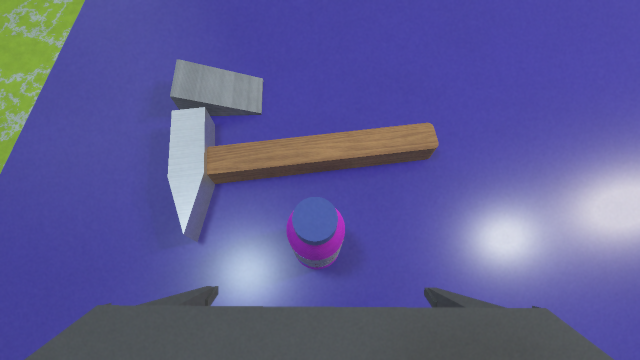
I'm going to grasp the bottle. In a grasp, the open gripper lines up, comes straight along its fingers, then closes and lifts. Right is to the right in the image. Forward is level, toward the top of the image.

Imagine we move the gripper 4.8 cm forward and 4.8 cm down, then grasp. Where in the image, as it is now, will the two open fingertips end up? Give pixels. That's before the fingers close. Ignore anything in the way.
(247, 223) and (396, 224)

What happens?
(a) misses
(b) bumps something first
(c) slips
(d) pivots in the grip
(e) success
e

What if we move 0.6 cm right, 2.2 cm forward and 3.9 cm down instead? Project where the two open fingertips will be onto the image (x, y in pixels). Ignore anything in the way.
(249, 258) and (410, 259)

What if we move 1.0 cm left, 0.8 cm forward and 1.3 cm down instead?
(209, 276) and (397, 277)

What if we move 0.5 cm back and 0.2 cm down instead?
(218, 299) and (424, 300)

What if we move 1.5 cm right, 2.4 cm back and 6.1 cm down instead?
(264, 332) and (424, 333)
